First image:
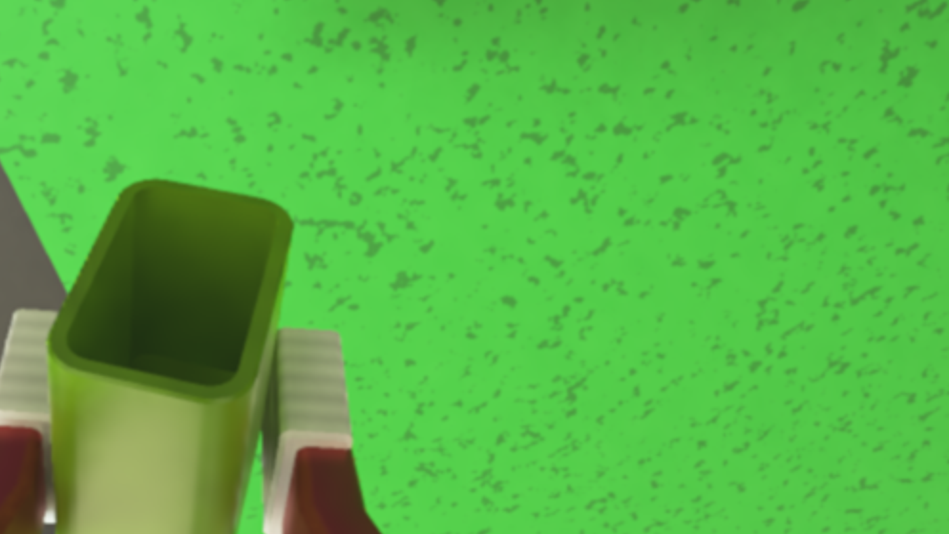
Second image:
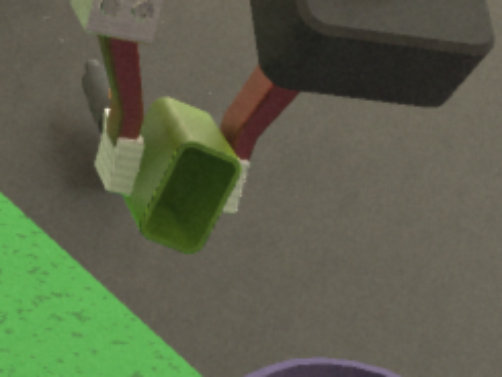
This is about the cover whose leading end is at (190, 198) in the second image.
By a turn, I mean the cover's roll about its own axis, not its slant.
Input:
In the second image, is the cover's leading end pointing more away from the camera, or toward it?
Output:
toward

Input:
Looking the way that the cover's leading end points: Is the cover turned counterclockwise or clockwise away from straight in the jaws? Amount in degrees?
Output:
11° counterclockwise
